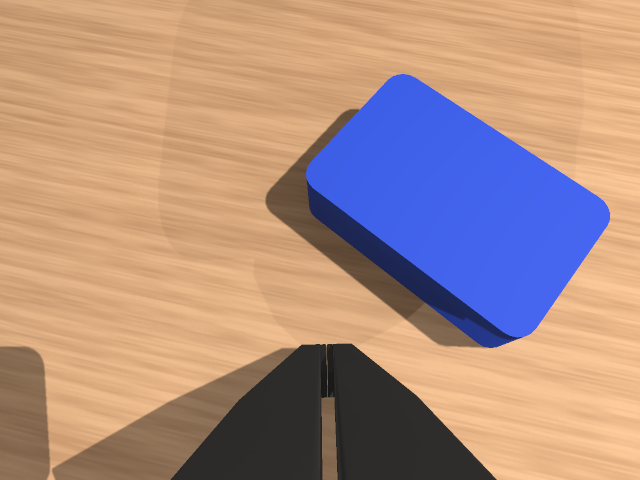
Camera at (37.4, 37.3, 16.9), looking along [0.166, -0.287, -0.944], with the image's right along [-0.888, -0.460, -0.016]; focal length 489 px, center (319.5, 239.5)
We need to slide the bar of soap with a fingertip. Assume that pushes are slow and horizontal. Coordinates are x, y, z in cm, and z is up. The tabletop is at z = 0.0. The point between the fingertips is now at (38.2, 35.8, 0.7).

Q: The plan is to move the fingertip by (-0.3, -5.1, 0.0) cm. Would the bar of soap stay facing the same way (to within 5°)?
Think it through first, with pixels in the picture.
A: The push goes from (326, 356) to (400, 229).
In the picture, it goes mostly up.
The center of mass is at (446, 208). Projected to the push's height, it's at (442, 214).
The push's line passes left of the center of mass.
Pushing up, left of the center of mass, turns it clockwise.
Answer: No
